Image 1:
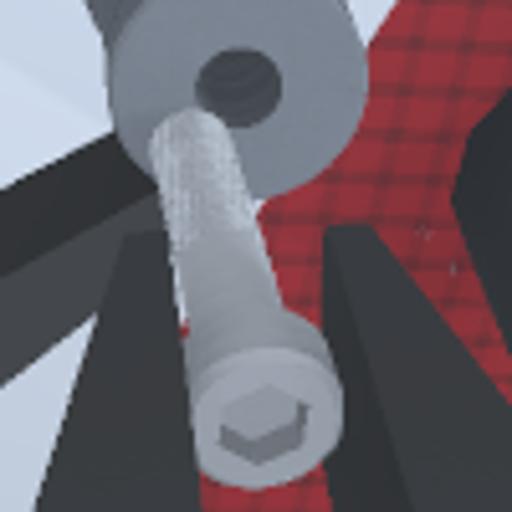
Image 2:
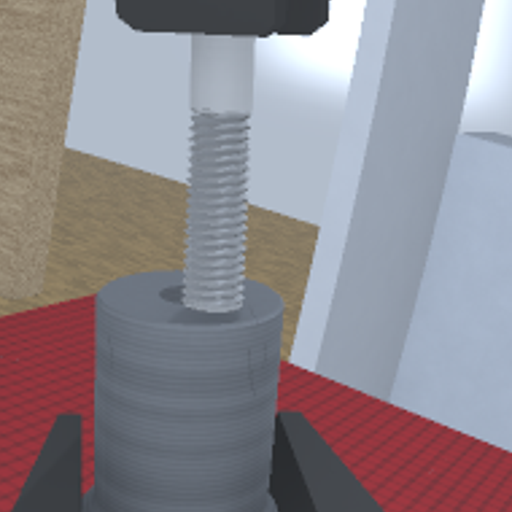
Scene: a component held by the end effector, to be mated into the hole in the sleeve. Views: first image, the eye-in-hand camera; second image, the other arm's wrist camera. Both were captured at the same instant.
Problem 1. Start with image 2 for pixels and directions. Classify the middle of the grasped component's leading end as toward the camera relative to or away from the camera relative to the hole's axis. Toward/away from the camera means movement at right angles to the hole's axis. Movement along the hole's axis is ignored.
Toward

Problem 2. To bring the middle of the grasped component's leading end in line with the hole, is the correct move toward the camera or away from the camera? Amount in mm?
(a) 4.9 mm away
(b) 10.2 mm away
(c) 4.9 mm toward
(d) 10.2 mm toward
a

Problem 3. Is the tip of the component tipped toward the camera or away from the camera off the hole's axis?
Toward
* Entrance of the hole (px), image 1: (238, 88)
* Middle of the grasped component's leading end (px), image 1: (190, 145)
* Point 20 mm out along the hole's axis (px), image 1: (269, 221)
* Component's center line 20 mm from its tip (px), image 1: (226, 281)
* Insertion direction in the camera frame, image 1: [0.02, -0.31, 0.95]
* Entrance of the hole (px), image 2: (190, 294)
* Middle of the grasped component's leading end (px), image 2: (212, 304)
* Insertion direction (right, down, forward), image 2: [-0.01, 0.96, 0.27]
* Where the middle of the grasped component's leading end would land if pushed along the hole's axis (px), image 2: (211, 311)
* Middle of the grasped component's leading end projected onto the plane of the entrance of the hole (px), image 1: (190, 141)
